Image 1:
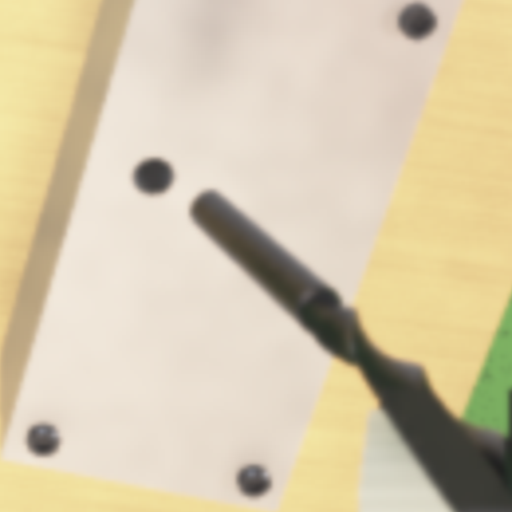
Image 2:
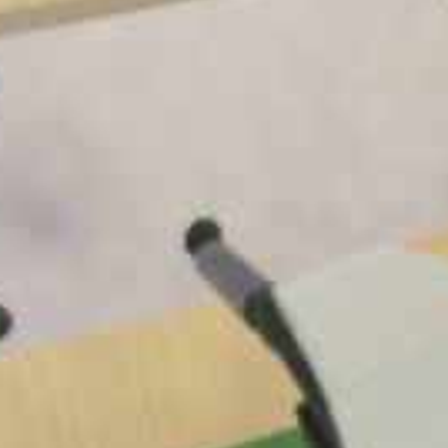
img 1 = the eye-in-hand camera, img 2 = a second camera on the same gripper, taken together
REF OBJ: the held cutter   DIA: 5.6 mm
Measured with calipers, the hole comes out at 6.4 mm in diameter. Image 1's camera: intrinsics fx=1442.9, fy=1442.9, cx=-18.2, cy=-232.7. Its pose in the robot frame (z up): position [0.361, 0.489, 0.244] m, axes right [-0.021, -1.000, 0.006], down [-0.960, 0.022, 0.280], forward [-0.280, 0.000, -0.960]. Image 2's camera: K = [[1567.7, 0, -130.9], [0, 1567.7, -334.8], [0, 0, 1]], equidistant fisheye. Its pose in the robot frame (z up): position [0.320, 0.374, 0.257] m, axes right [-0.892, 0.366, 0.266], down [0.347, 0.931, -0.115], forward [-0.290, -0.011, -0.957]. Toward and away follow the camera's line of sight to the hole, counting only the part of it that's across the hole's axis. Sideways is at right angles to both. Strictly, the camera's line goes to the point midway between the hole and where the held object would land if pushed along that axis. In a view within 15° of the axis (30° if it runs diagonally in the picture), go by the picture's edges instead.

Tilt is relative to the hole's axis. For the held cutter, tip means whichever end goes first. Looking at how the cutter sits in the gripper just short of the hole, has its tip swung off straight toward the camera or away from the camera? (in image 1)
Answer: Its tip has swung 11.8° away from the camera.

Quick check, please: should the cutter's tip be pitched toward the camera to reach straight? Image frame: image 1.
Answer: Yes

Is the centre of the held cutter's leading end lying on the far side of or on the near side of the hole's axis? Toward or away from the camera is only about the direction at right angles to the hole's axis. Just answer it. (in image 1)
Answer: near side

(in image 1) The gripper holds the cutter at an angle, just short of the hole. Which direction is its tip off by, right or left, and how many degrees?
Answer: Left, 14.6 degrees

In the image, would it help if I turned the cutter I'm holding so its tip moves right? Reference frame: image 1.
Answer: Yes

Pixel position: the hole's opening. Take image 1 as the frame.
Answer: (153, 176)

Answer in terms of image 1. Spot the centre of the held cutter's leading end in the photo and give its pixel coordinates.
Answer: (208, 209)

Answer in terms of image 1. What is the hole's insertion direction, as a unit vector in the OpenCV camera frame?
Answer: [-0.01, -0.28, 0.96]

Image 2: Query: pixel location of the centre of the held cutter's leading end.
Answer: (214, 261)

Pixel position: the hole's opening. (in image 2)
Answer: (203, 238)

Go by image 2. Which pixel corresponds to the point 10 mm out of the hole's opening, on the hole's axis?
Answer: (236, 253)

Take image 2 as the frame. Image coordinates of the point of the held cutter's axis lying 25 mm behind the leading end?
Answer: (251, 295)

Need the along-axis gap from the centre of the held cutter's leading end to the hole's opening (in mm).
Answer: 18.7 mm

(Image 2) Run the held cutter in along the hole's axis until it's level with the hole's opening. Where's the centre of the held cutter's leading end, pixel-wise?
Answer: (152, 231)

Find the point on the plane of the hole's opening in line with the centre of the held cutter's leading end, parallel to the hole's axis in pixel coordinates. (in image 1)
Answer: (187, 135)
